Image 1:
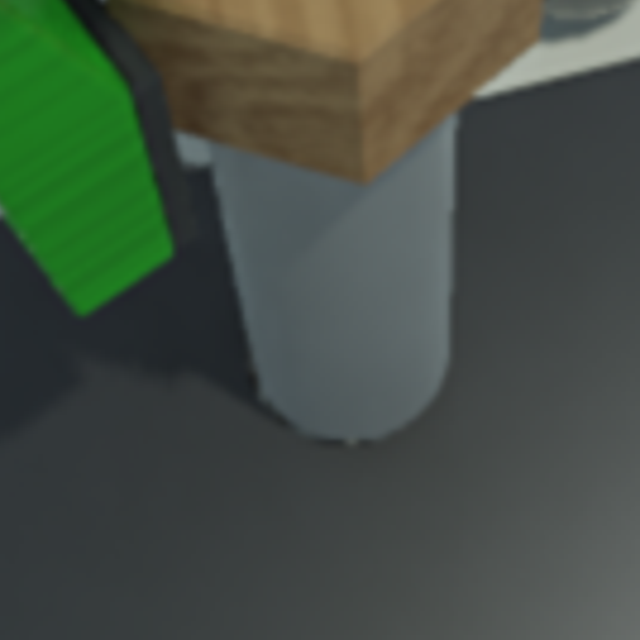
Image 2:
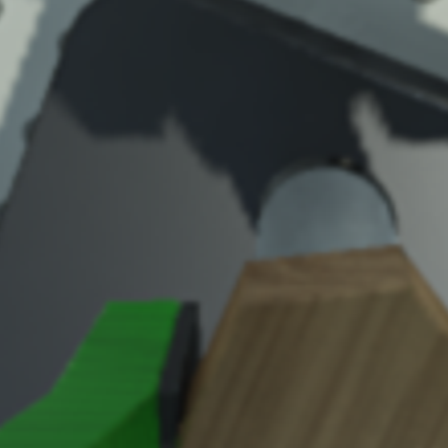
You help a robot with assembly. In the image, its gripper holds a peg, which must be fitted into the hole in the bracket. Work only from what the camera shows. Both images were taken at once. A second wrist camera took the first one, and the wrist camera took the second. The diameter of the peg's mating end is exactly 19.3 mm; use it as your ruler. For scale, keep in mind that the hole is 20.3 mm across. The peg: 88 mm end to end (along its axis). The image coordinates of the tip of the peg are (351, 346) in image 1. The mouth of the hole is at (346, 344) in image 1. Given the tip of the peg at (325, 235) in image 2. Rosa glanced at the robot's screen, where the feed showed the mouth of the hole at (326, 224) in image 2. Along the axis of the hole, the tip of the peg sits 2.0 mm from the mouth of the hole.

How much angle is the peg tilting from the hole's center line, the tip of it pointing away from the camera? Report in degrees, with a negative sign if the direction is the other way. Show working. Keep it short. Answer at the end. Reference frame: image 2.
If it were straight, the peg would be seen about 16° from end-on
It's seen about 12° from end-on
Its rear end leans 16 - 12 = 4° closer to the camera, so its tip points farther from the camera
Final answer: 4
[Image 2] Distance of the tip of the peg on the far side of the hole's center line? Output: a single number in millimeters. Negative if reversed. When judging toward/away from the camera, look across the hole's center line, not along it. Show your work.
Image 2: tip at (325, 235), hole at (326, 224)
Image 1: tip at (351, 346), hole at (346, 344)
Let g be the gap along the axis, d the offset away from image 2's camera, and s the offset to the right in image 2
s ≈ 0.2 mm
In image 2 it looks 1.5 mm out along the axis: 0.27 g + 0.96 d = 1.5
In image 1 it looks -0.4 mm out along the axis: 0.27 g - 0.95 d + 0.16 s = -0.4
Solving: g = 2.0 mm, d = 1.0 mm
Final answer: 1.0
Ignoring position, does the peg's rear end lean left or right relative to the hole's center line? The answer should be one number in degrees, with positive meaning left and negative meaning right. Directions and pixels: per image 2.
-4
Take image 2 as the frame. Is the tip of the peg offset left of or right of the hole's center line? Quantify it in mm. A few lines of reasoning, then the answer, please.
Tip at (325, 235), hole at (326, 224)
Gap along the axis ≈ 2.0 mm
Pushed straight in, it lands at (326, 231)
Its miss has a component of 1.7 px right
Scale that way ≈ 6.98 px/mm
Offset = 1.7 / 6.98 = 0.2 mm
Final answer: 0.2 mm right
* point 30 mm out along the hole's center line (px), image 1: (324, 253)
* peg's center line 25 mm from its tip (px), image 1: (342, 246)
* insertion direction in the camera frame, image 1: [0.03, 0.38, 0.92]
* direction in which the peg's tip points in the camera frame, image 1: [0.00, 0.47, 0.88]
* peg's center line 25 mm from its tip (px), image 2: (328, 276)
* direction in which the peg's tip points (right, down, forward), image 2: [-0.02, -0.17, 0.99]
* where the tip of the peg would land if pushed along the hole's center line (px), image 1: (352, 351)
